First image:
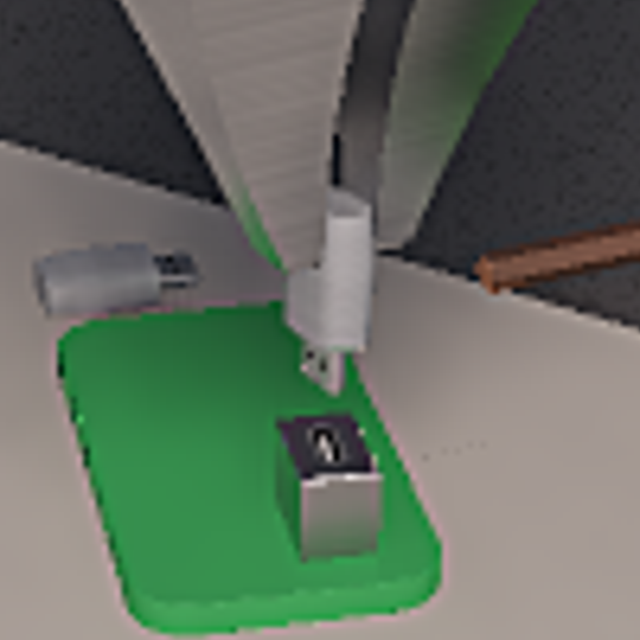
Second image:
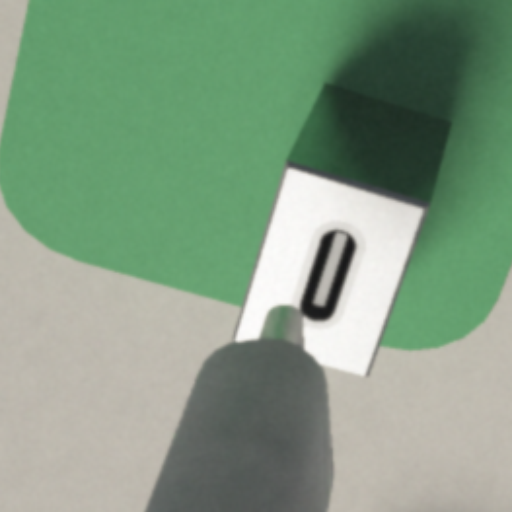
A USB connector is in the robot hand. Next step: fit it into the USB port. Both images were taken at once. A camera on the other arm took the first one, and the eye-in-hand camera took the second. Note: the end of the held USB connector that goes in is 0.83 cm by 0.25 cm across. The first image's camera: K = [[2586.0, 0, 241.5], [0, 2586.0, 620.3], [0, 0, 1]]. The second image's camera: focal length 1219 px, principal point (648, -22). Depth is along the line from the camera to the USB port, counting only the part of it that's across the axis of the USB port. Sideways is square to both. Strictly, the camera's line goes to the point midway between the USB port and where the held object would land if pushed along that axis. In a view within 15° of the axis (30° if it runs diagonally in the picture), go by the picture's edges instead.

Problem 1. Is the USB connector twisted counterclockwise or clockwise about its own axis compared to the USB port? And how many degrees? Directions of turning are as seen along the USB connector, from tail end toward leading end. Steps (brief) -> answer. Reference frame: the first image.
Across its leading end, its midline runs from (315, 384) to (331, 380)
Matched to the USB port, that would run from (313, 382) to (332, 381)
So it's rolled about 19° counterclockwise
=> counterclockwise, 19°
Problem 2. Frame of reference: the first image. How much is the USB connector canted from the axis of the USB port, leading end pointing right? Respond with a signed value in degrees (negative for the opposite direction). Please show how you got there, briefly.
Leading end at (323, 382)
20 mm back along its center line: (332, 238)
If it were straight, that would be at (325, 244)
The difference has a component of 6.5 px right
At about 7.9 px/mm, that's 6.5 / 7.9 = 0.8 mm
Its tail end leans asin(0.8 / 20) = 2° that way, so its leading end points left
=> -2
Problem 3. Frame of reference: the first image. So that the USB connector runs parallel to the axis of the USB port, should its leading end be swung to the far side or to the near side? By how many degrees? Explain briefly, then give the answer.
If it were straight, the USB connector would be seen about 60° from end-on
It's seen about 65° from end-on
Its tail end leans 65 - 60 = 5° to the far side, so its leading end points to the near side
=> far side, 5°
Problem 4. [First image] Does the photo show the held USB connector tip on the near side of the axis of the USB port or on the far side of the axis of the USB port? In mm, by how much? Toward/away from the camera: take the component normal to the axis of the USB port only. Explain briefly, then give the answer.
The first image: leading end at (323, 382), USB port at (327, 445)
The second image: leading end at (287, 355), USB port at (327, 276)
Let g be the gap along the axis, d the offset away from the first image's camera, and s the offset to the right in the first image
s ≈ -0.7 mm
In the first image it looks 8.2 mm out along the axis: 0.85 g + 0.52 d = 8.2
In the second image it looks 5.5 mm out along the axis: 0.61 g - 0.78 d + 0.16 s = 5.5
Solving: g = 9.5 mm, d = 0.2 mm
=> far side, 0.2 mm
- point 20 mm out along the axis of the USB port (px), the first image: (330, 311)
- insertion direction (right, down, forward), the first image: [0.00, 0.82, 0.58]
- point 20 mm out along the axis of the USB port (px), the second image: (251, 481)
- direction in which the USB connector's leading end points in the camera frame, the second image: [-0.11, -0.32, 0.94]
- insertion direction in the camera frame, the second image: [-0.02, -0.37, 0.93]
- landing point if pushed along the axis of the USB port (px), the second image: (320, 270)
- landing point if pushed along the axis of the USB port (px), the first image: (321, 444)
